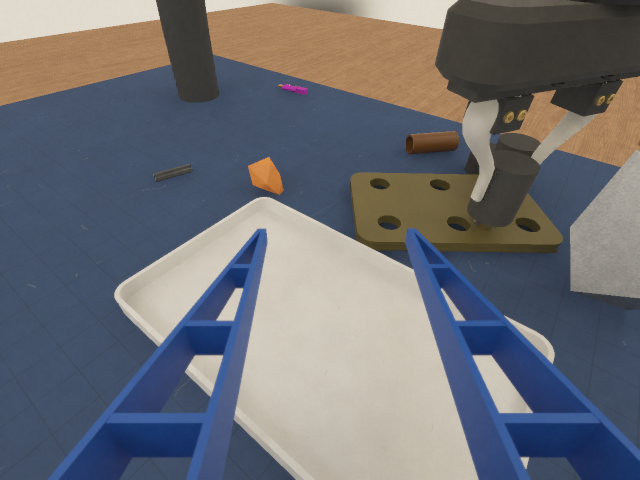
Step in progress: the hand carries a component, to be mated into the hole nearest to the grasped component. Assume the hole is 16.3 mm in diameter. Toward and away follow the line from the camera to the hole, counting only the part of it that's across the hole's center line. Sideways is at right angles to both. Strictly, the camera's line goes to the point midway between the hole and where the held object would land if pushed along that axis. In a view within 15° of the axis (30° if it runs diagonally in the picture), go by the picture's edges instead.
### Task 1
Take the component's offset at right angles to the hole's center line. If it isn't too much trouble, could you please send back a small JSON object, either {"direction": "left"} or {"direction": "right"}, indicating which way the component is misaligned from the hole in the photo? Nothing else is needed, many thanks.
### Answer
{"direction": "right"}
